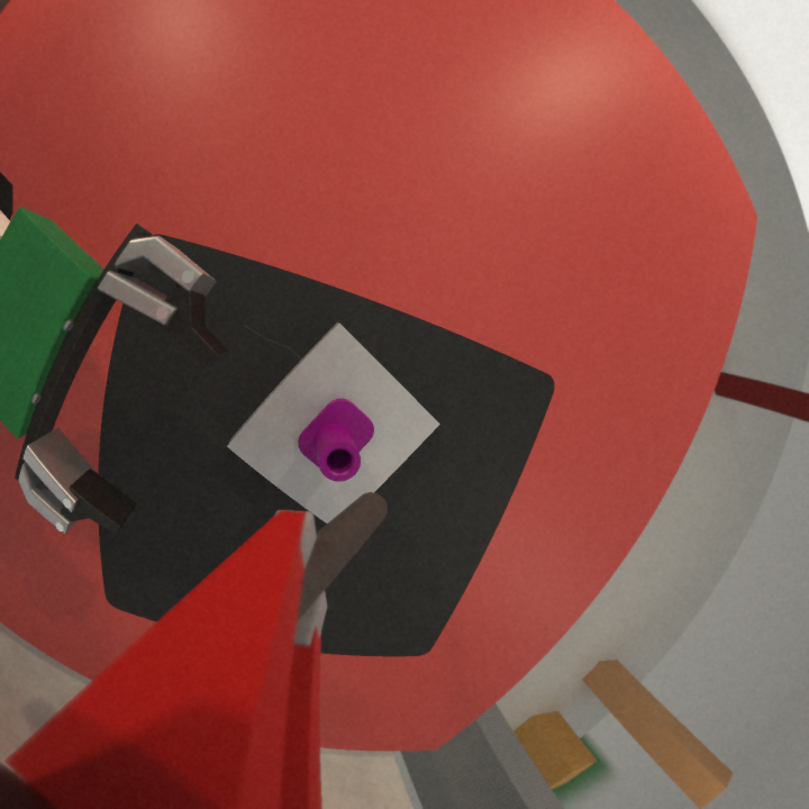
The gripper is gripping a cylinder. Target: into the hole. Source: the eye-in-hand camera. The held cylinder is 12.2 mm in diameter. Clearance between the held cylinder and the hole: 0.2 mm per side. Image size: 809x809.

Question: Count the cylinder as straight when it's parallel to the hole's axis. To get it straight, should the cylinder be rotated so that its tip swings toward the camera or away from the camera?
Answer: Toward the camera

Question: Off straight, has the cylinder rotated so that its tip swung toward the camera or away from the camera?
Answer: Away from the camera

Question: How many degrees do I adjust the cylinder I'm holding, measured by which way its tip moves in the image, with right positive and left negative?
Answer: -25°

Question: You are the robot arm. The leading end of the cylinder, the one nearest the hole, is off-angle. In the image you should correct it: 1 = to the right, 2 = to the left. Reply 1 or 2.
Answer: 2

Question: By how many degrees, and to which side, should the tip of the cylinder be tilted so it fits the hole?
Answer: 25° to the left

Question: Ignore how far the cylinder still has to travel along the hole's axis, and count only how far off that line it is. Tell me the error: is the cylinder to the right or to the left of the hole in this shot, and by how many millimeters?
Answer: To the right, 5.9 millimeters

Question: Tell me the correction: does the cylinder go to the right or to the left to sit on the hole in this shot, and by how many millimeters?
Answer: To the left, 5.9 millimeters
